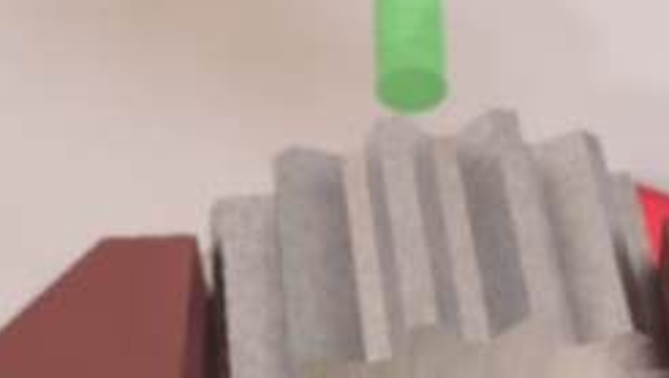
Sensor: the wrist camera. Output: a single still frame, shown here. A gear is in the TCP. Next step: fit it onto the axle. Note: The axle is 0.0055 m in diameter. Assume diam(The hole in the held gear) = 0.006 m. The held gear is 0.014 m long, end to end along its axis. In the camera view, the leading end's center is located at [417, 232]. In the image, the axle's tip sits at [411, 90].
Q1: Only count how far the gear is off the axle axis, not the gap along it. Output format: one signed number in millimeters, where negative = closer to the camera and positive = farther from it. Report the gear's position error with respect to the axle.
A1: -2
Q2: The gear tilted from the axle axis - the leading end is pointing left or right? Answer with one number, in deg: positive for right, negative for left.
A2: -6
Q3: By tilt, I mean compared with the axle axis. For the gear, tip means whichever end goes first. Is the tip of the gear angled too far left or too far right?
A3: Too far left
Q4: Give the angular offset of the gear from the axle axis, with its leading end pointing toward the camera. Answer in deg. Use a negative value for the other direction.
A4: 7
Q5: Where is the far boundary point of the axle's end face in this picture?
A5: [412, 113]
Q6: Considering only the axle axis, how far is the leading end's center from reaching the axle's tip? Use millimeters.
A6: 14 mm
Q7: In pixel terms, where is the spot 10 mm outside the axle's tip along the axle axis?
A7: [415, 200]
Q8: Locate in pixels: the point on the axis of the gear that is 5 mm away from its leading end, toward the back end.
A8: [428, 300]
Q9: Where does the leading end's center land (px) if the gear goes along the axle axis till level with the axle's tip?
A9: [412, 77]
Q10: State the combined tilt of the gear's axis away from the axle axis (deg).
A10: 9°
